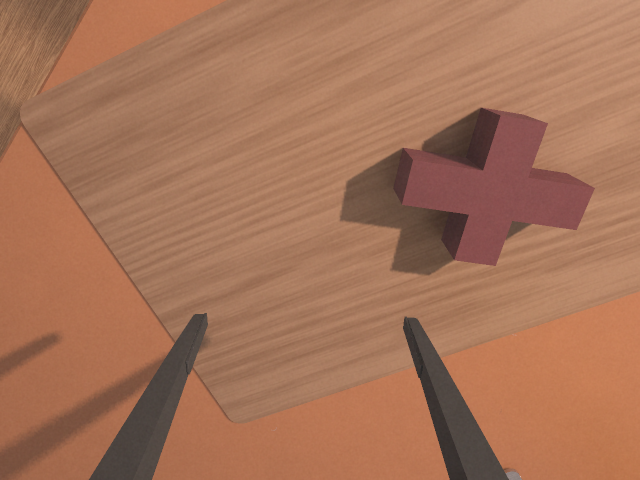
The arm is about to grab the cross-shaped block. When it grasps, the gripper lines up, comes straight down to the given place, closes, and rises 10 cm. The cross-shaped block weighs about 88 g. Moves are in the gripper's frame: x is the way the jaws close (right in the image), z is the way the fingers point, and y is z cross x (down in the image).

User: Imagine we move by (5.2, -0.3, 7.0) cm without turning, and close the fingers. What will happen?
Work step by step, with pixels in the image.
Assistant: Open fingertips: (328, 243) and (472, 246)
Their height above the table: 2.0 cm
Way in: a finger hits the cross-shaped block at (477, 256).
Answer: A finger hits the cross-shaped block on the way in.

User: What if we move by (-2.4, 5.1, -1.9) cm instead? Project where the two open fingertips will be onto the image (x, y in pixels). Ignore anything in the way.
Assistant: (149, 445) and (342, 447)

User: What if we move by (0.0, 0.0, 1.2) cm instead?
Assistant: (213, 302) and (398, 306)

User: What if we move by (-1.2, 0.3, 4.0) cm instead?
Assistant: (201, 276) and (363, 279)

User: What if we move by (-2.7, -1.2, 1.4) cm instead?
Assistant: (148, 275) and (337, 279)
